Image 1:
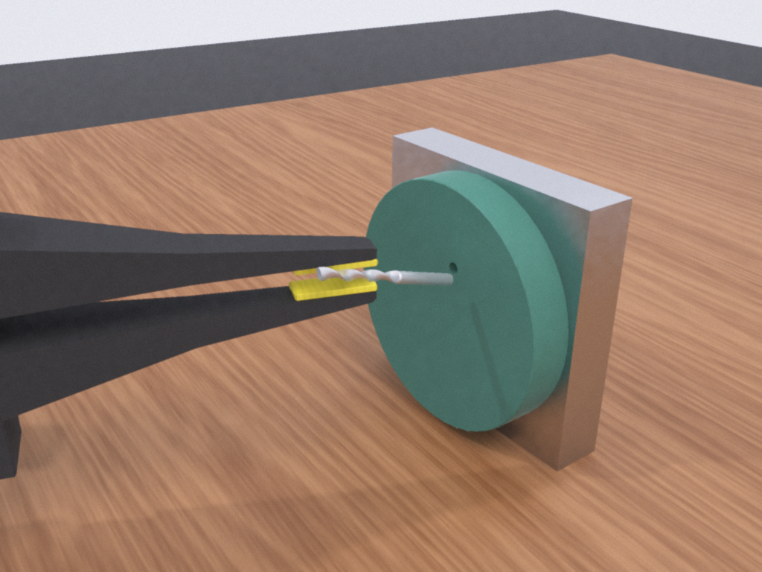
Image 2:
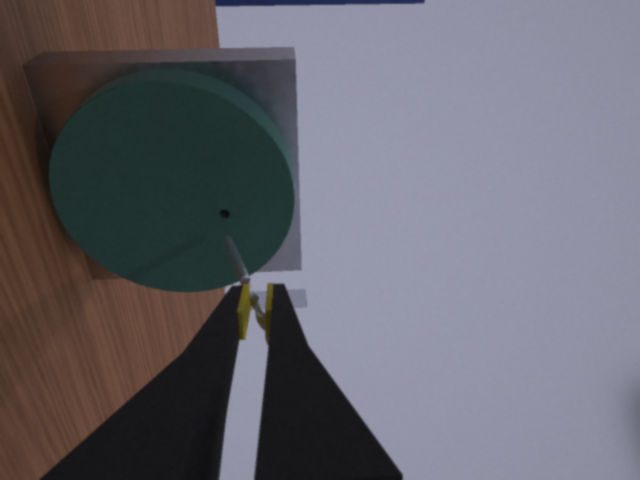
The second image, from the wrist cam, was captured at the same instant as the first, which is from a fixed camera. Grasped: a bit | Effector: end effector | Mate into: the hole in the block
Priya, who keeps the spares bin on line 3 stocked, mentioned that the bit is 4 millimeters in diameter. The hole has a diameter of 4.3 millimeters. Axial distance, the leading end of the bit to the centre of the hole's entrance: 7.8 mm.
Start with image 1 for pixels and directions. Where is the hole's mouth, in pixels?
[453, 268]
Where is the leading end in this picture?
[449, 279]
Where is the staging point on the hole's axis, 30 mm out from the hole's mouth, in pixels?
[383, 291]
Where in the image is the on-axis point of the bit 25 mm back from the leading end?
[397, 277]
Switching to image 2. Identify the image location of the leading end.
[226, 239]
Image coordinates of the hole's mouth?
[224, 213]
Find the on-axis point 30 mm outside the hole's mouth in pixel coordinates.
[217, 257]
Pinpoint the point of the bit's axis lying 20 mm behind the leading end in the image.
[240, 270]
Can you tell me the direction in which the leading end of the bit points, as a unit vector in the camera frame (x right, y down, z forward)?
[-0.40, -0.58, 0.71]
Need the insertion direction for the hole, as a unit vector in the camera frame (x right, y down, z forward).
[-0.07, -0.56, 0.83]
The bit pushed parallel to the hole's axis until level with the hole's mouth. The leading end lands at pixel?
[227, 228]
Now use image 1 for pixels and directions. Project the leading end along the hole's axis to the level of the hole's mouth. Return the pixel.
[467, 273]
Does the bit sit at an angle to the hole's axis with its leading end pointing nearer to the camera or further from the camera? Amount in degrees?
15° further
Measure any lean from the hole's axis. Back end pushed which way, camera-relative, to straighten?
Away from the camera.
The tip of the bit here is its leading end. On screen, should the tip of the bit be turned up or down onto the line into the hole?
up
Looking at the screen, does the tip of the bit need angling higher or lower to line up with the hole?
Higher
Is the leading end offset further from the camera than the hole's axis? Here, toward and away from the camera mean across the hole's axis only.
no
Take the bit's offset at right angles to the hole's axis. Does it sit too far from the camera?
No.
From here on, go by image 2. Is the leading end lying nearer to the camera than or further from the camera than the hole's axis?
further
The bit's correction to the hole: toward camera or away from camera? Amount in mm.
Toward camera, 7 mm.
